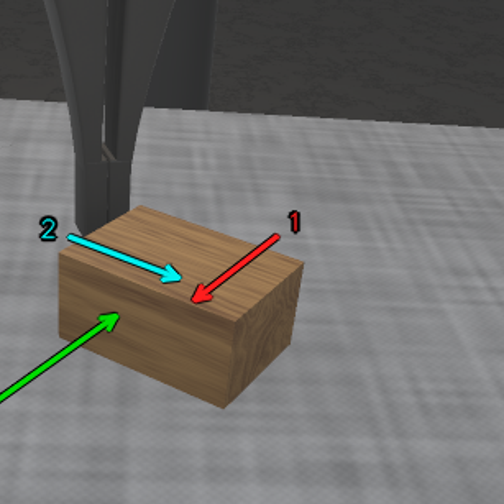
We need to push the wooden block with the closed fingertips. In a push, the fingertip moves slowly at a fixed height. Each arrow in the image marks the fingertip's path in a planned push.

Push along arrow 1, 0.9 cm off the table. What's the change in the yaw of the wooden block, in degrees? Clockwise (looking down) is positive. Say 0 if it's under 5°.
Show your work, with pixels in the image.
The push goes from [276, 236] to [195, 299].
In the image, it goes mostly left.
The center of mass is at [179, 300]. Projected to the push's height, it's at [178, 313].
The push's line passes through the center of mass.
Pushing left, through the center of mass, slides it with almost no turn.
Answer: 0
